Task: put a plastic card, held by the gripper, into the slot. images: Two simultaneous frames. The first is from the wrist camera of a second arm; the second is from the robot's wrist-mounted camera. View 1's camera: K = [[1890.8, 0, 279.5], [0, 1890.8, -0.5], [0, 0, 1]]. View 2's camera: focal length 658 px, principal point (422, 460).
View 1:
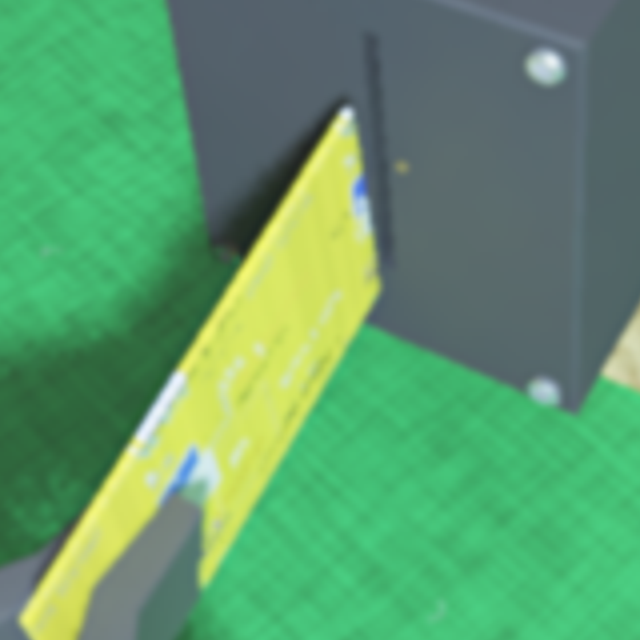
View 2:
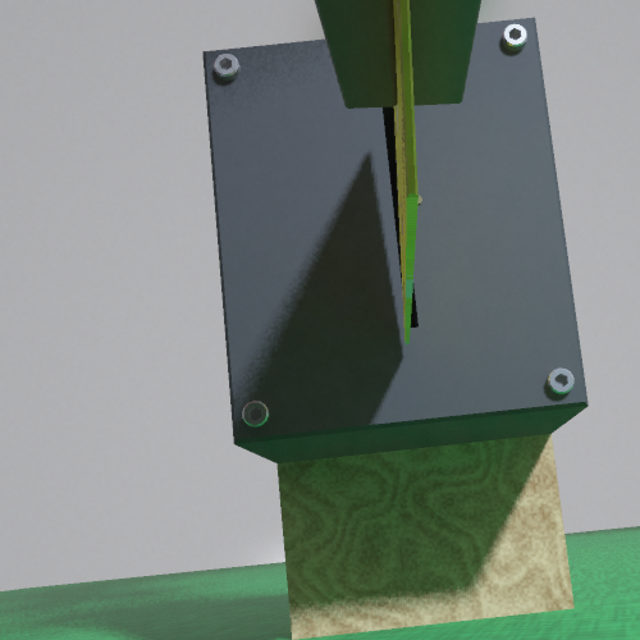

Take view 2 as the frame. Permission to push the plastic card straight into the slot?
Not yet. Swing the plastic card's back end 9° away from the camera, pivoting on its tip. Roll it 4° counterclockwise, as seen from its back end. Shift the plastic card 5.2 mm away from the camera. Then push it straight in.
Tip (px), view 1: (364, 204)
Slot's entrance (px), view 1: (379, 157)
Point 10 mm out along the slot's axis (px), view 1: (348, 200)
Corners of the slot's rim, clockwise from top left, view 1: (362, 29), (377, 35), (395, 270), (382, 264)
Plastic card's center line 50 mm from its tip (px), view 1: (203, 469)
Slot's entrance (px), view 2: (398, 202)
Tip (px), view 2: (400, 212)
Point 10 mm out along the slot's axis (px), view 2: (396, 177)
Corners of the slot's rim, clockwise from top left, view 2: (379, 82), (391, 81), (418, 327), (406, 328)
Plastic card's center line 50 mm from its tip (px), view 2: (399, 83)
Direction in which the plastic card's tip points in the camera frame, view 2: [-0.03, -0.04, 1.00]
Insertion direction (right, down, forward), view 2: [0.00, 0.10, 0.99]
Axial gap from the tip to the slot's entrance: 5.9 mm
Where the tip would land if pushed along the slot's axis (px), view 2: (401, 225)
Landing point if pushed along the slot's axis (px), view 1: (382, 179)
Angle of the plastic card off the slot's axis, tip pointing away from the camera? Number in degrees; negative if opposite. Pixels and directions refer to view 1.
-7
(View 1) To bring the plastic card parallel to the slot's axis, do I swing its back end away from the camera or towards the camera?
Towards
